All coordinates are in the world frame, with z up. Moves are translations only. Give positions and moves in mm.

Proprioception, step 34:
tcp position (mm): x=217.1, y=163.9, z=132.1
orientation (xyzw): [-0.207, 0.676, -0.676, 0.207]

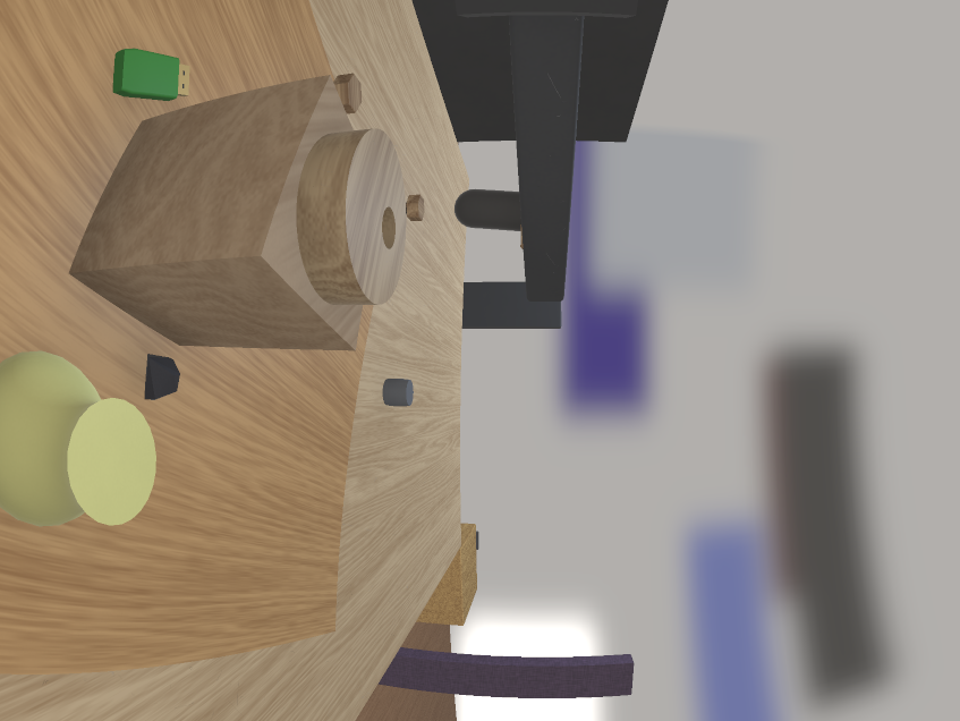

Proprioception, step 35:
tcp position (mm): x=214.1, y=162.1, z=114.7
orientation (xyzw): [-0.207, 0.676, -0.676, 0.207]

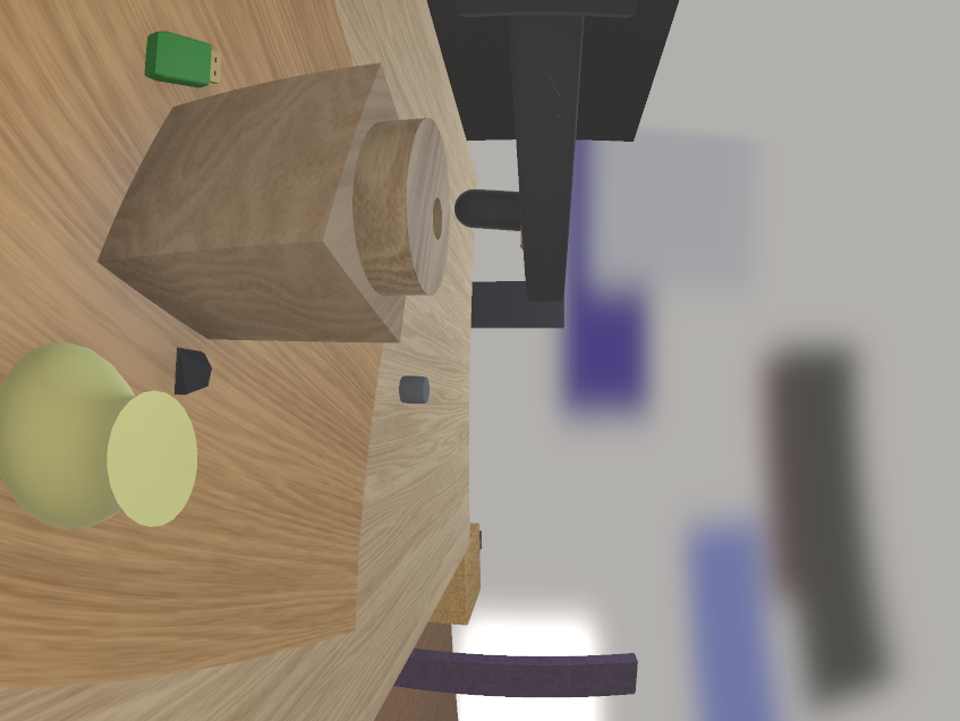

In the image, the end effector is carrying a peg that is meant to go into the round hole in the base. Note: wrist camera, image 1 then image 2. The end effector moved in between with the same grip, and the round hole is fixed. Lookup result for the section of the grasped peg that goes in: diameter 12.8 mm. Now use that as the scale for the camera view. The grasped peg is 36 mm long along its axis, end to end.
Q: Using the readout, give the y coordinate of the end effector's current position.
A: 162.1 mm
